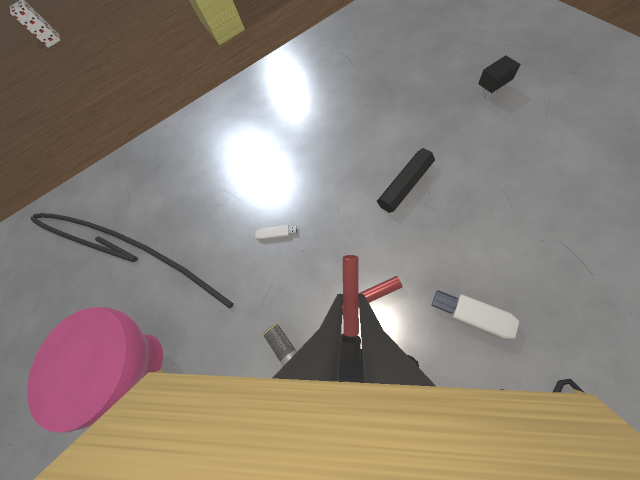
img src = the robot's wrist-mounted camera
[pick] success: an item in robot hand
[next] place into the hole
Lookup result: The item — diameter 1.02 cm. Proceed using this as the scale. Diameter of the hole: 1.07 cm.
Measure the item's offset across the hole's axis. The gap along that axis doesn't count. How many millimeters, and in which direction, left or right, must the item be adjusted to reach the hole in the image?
1 mm, left

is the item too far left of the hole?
no

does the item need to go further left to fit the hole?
yes

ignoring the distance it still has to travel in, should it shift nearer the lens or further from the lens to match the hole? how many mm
further from the lens, 6 mm
